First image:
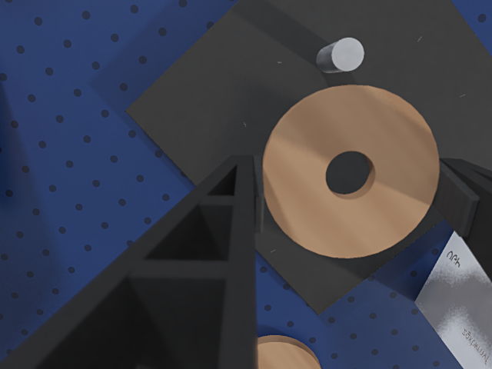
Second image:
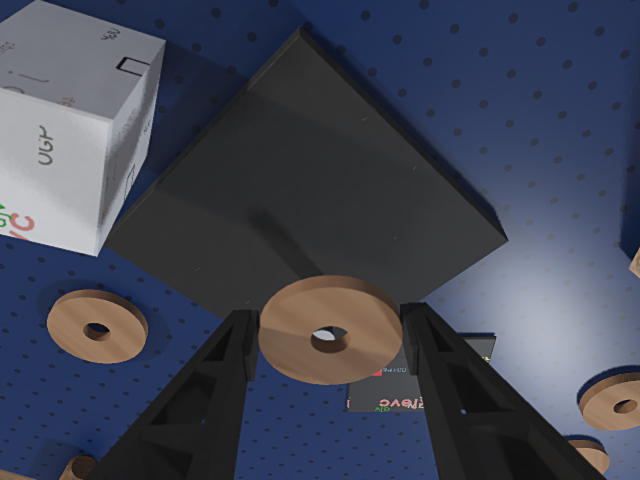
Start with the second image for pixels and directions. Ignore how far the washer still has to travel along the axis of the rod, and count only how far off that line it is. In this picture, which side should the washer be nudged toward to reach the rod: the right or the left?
It should be nudged toward the left.

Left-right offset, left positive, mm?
-2.4 mm

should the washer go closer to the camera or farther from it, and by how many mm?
farther from the camera, 25.2 mm
